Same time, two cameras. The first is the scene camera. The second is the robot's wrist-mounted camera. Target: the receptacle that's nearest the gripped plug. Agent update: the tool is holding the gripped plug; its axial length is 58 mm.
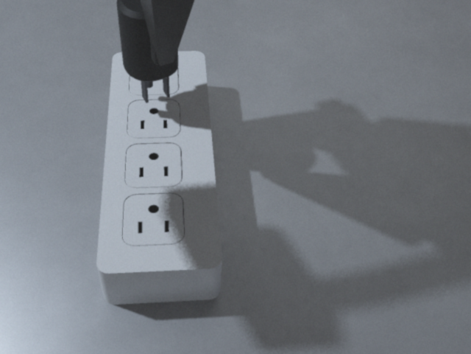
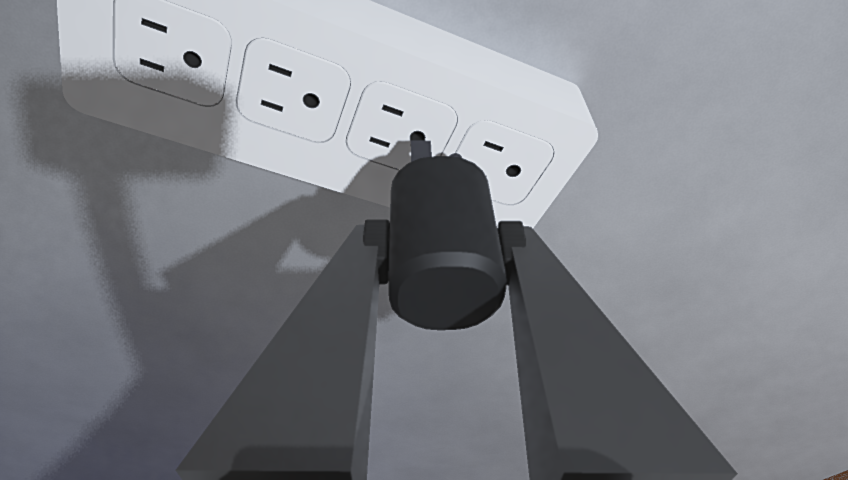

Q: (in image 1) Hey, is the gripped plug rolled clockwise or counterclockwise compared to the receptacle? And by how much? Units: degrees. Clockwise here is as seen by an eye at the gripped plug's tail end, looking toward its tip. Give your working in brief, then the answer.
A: Across its tip, its midline runs from (140, 95) to (164, 88)
Matched to the receptacle, that would run from (140, 92) to (165, 91)
So it's rolled about 21° counterclockwise
Final answer: counterclockwise, 21°
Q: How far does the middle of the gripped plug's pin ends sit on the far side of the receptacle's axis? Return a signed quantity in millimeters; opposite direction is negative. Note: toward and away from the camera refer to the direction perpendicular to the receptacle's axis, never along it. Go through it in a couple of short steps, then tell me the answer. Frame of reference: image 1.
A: Image 1: tip at (152, 92), receptacle at (153, 118)
Image 2: tip at (436, 158), receptacle at (400, 131)
Let g be the gap along the axis, d the offset away from image 1's camera, and s the offset to the right in image 1
s ≈ 0.4 mm
In image 1 it looks 14.7 mm out along the axis: 0.74 g + 0.68 d = 14.7
In image 2 it looks 11.9 mm across the axis (right is positive): 0.97 d - 0.25 s = 11.9
Solving: g = 8.5 mm, d = 12.4 mm
Final answer: +12.4
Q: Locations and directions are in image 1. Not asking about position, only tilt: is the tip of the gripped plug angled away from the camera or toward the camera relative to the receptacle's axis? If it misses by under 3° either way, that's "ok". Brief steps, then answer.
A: If it were straight, the gripped plug would be seen about 50° from end-on
It's seen about 52° from end-on
Its tail end leans 52 - 50 = 2° away from the camera, so its tip points toward the camera
Final answer: ok
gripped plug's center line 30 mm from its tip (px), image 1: (149, 47)
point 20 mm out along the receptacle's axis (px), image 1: (151, 90)
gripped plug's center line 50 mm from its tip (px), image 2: (445, 274)
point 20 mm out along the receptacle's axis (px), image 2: (398, 168)
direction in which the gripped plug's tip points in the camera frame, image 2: [-0.03, -0.70, 0.71]
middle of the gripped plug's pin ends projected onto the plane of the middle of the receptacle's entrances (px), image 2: (436, 143)
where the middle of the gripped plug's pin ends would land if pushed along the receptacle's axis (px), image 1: (153, 103)
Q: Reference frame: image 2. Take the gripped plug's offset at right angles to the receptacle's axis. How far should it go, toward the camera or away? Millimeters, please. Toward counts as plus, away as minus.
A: +4.2 mm
